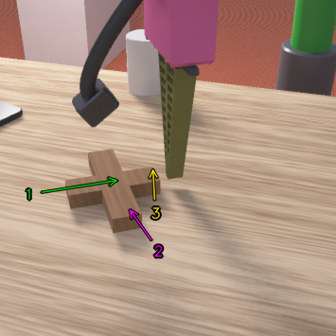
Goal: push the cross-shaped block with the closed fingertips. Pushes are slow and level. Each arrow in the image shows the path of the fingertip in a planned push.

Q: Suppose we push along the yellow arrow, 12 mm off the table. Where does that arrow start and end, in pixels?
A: From (154, 199) to (153, 170)

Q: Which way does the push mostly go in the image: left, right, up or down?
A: up

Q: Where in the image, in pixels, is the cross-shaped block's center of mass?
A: (112, 187)

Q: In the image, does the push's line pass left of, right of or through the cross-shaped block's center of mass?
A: Right of it

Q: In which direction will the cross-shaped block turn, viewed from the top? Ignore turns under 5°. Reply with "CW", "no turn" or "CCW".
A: CCW
